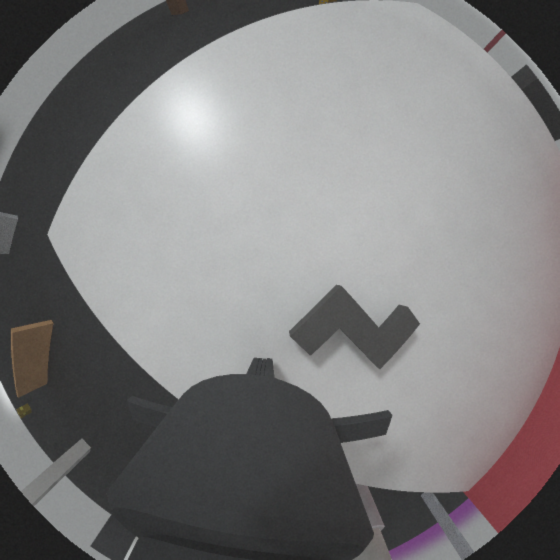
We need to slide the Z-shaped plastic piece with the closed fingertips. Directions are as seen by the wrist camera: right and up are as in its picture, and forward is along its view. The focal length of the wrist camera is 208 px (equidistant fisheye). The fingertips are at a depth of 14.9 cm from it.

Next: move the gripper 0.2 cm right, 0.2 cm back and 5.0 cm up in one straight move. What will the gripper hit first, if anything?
Nothing

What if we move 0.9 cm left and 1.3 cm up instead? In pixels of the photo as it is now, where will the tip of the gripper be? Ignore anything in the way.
(250, 354)

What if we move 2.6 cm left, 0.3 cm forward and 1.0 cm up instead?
(230, 354)

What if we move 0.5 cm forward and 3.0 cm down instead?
(264, 398)

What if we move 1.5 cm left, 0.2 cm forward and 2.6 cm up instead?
(243, 337)

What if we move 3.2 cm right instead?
(304, 369)
